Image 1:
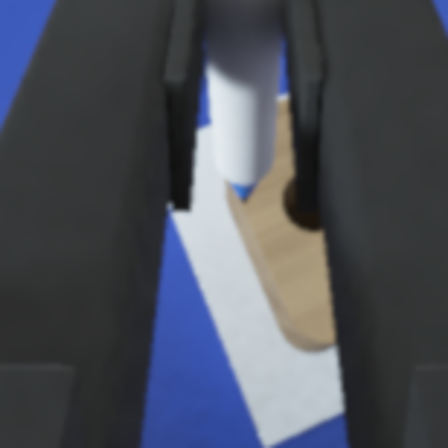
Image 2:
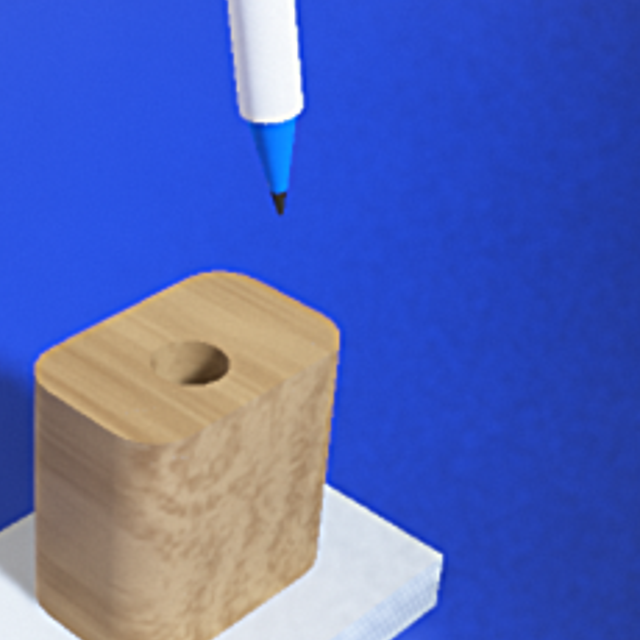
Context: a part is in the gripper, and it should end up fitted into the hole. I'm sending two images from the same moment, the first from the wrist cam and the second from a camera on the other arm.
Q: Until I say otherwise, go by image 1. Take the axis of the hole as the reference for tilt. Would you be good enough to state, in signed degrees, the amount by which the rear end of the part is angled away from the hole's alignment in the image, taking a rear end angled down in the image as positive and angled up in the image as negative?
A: -9.5°

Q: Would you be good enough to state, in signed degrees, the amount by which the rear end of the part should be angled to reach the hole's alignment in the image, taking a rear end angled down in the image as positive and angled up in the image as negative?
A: +9.5°

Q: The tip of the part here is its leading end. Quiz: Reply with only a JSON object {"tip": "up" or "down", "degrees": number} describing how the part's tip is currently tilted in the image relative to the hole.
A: {"tip": "down", "degrees": 9.5}

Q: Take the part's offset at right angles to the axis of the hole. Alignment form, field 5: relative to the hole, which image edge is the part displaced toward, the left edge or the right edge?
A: Left edge

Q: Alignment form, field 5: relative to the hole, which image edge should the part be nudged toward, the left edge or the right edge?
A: Right edge

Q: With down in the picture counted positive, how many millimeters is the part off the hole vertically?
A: 7.6 mm

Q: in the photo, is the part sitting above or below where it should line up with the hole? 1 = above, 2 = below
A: 2
